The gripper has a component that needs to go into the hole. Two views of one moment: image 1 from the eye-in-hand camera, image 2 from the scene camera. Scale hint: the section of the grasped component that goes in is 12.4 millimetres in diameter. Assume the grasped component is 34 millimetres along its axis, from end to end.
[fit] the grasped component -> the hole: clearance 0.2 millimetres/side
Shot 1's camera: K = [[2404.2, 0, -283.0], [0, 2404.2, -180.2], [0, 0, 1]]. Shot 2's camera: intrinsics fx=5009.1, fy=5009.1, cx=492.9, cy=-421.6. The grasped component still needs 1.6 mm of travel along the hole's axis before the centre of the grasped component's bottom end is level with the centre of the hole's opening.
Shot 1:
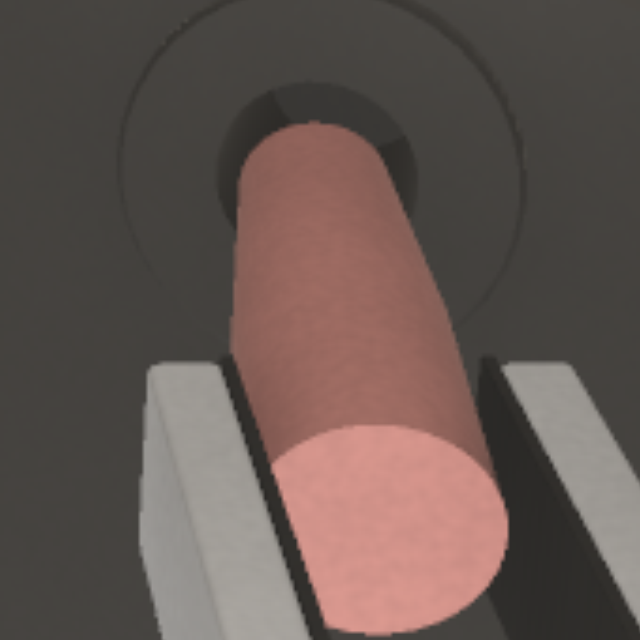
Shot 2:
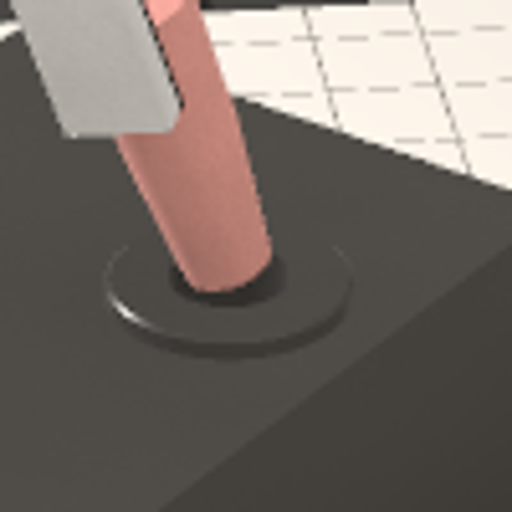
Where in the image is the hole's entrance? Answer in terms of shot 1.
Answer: (315, 178)

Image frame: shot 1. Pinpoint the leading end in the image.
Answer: (313, 186)

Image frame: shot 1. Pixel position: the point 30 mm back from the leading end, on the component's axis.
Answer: (365, 480)

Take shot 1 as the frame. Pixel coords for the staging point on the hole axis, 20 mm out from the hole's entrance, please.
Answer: (287, 266)

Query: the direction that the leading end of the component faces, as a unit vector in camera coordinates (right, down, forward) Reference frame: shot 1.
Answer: [0.14, -0.38, 0.92]

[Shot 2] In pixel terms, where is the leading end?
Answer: (228, 261)

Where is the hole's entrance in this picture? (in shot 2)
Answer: (229, 275)

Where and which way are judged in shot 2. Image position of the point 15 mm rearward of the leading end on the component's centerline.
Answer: (185, 149)

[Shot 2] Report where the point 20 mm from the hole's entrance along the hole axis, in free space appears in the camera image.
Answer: (230, 106)

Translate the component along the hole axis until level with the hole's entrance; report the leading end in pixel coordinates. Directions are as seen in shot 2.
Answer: (228, 275)

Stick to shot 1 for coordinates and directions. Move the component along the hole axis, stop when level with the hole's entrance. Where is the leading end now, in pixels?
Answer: (315, 180)

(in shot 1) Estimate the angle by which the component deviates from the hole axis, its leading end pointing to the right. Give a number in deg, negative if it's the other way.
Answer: -13.8

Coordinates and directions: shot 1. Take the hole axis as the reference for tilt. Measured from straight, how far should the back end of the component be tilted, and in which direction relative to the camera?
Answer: 12.6°, toward the camera

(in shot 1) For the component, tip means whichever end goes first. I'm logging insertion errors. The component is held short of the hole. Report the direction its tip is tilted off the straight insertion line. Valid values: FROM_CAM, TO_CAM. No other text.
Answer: TO_CAM

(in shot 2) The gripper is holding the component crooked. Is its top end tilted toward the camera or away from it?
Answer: toward
